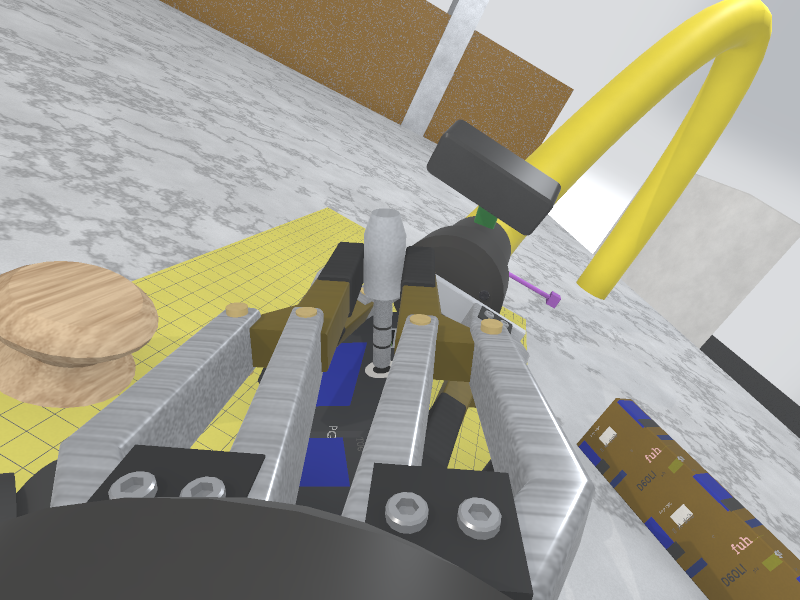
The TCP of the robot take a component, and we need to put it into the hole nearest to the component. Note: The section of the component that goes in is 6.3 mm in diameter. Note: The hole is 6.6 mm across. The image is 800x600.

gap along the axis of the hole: 1.8 mm
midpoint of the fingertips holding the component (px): [385, 262]
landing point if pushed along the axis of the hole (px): [381, 369]
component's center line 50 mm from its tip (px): [385, 233]
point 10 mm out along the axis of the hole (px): [379, 344]
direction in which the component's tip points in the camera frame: [-0.04, 0.87, 0.49]
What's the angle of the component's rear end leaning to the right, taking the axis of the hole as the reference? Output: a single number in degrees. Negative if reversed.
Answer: +6
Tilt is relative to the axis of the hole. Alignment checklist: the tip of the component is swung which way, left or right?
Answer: left
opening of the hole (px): [381, 368]
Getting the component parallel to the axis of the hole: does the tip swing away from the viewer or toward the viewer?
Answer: toward
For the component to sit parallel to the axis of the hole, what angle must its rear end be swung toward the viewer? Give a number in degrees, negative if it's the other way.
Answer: -6
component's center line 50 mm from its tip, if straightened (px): [368, 229]
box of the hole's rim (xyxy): [372, 364, 391, 373]
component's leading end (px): [381, 364]
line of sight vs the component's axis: 54°
